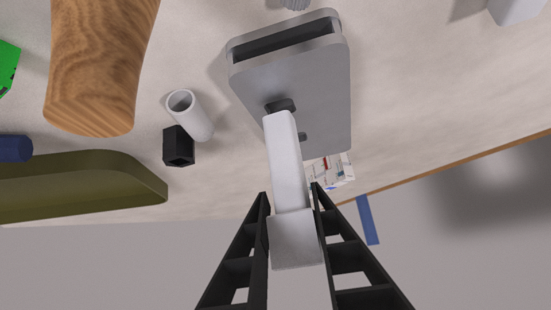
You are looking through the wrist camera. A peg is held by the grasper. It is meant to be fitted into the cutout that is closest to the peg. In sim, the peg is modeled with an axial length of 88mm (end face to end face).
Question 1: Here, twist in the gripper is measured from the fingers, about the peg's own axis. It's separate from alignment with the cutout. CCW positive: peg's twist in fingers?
+8°

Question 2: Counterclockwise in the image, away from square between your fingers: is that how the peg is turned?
Yes

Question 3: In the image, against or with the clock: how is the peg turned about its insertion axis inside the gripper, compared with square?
against the clock

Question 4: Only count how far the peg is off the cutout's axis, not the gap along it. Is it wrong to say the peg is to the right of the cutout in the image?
Yes

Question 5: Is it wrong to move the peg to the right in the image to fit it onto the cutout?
No

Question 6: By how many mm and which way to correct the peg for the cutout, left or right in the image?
2 mm right
